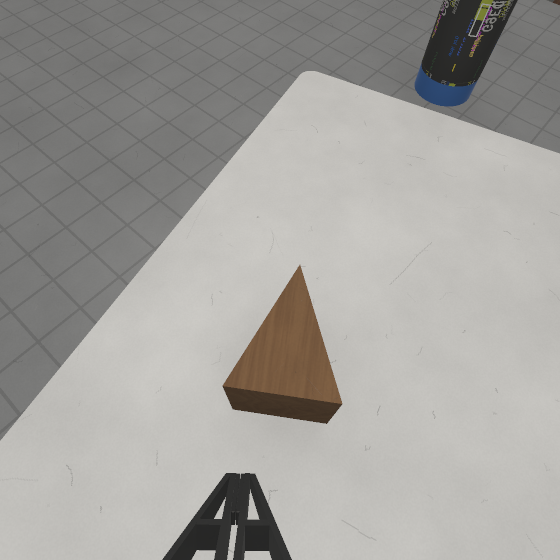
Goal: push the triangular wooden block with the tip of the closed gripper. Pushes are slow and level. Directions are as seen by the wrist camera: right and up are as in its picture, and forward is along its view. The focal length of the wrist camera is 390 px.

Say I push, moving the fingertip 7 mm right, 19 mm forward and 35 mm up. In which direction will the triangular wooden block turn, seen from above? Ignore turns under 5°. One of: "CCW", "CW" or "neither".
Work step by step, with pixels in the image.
The push goes from (240, 479) to (264, 360).
In the image, it goes mostly up.
The center of mass is at (286, 363). Projected to the push's height, it's at (287, 354).
The push's line passes left of the center of mass.
Pushing up, left of the center of mass, turns it clockwise.
Answer: CW

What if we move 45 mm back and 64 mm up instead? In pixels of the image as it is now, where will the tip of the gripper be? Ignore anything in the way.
(218, 287)
